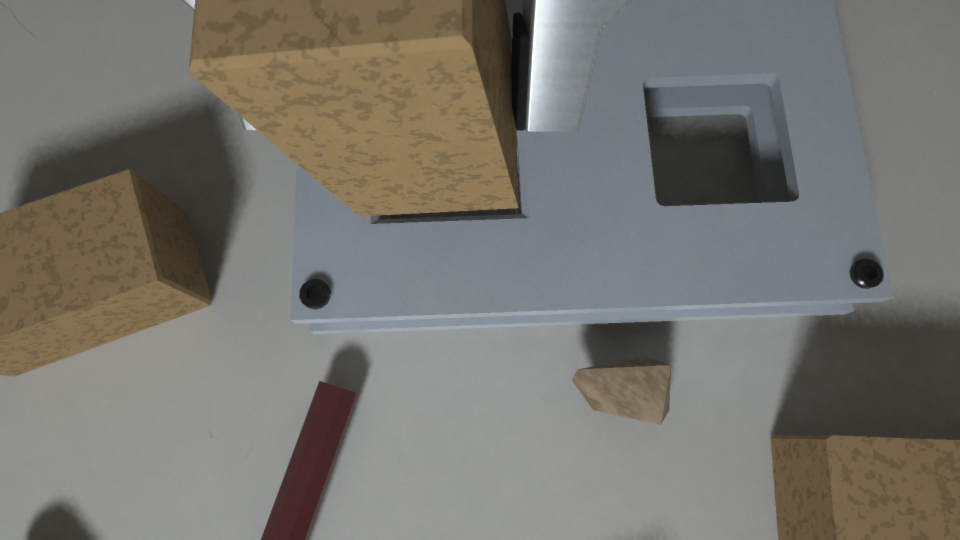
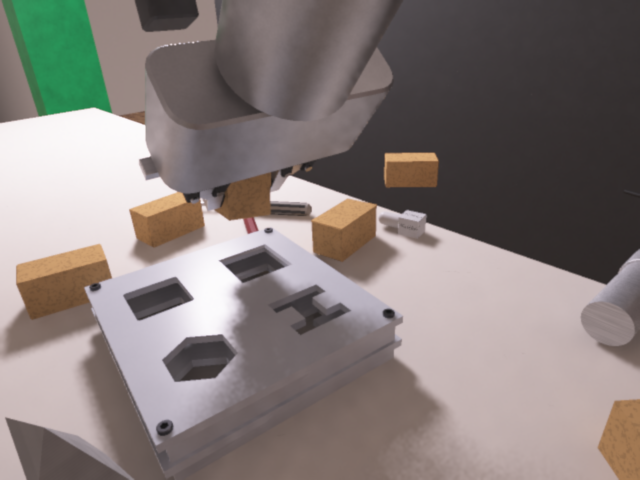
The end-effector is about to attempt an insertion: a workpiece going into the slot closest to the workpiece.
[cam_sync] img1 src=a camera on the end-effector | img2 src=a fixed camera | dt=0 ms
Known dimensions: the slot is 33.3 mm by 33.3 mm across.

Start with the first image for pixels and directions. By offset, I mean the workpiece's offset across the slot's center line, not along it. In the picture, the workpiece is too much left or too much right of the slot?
Too much left

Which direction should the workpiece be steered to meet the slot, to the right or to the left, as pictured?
It should be steered to the right.

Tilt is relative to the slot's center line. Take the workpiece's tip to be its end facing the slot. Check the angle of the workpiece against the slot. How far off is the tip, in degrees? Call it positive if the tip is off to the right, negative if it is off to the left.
+8°

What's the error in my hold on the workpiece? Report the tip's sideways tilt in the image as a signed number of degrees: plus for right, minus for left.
8°

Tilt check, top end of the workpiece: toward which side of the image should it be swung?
Right

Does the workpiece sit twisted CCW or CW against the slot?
It sits twisted 2° CW.

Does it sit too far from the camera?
No.

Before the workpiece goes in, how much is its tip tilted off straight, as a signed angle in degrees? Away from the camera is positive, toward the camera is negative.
+2°

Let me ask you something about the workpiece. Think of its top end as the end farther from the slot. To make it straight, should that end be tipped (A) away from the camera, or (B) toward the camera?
A
